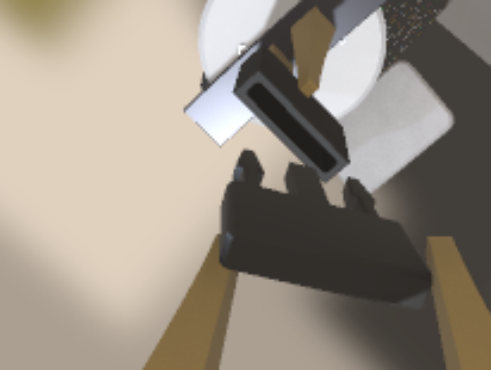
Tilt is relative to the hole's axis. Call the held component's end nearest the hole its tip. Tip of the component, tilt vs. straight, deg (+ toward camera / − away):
-5.7°
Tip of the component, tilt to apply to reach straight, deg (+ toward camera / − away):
5.7°
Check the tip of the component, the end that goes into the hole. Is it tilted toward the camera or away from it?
Away from it
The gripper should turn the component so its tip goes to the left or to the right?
So the tip goes to the right.
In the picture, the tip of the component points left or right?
left
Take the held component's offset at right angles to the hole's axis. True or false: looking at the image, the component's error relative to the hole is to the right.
True
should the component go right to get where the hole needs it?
no
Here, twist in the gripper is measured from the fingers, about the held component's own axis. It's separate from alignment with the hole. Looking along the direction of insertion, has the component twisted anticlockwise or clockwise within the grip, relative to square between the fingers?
clockwise
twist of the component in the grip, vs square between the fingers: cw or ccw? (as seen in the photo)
cw
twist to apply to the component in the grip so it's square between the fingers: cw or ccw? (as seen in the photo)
ccw
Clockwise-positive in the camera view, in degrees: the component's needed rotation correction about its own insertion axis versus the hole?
29.6°
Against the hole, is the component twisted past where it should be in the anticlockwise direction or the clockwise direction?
anticlockwise
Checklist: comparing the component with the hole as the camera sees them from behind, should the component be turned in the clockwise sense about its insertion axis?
Yes
